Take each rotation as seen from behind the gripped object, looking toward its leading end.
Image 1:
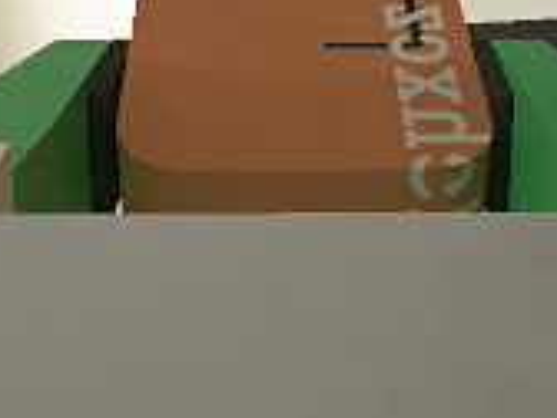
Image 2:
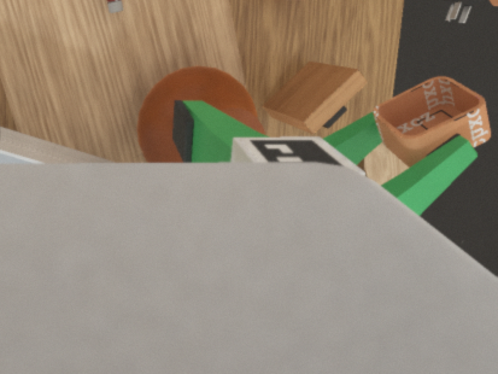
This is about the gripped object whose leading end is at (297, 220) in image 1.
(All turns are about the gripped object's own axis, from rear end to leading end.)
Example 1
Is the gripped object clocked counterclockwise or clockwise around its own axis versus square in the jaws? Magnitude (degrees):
2° counterclockwise
